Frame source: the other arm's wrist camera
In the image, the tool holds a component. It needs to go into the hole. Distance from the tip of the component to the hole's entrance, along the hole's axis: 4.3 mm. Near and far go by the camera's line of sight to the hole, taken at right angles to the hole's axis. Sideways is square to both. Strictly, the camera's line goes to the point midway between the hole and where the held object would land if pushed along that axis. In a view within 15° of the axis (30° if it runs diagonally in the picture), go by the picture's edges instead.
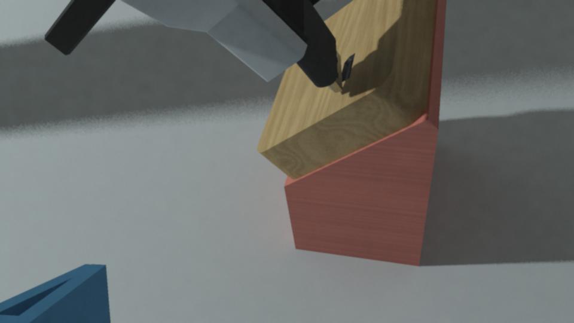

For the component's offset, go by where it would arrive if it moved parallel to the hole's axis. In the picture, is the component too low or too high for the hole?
It's too low in the picture.

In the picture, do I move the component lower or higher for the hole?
Move it higher in the picture.

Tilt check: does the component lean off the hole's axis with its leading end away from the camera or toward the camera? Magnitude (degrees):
29 degrees away

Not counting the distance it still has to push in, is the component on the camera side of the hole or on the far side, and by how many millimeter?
On the camera side, 7.5 mm.

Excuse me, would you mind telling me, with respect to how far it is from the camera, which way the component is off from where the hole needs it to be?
Too near the camera

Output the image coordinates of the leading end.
(335, 75)

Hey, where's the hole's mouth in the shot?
(347, 68)

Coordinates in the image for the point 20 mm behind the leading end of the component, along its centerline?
(311, 43)

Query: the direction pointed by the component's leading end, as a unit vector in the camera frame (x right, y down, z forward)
[0.46, 0.37, 0.81]

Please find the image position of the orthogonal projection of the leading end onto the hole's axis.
(339, 60)

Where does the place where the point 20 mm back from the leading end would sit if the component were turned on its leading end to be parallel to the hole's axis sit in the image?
(295, 35)

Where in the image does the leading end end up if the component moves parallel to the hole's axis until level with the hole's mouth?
(344, 83)

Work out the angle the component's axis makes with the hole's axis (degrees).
29
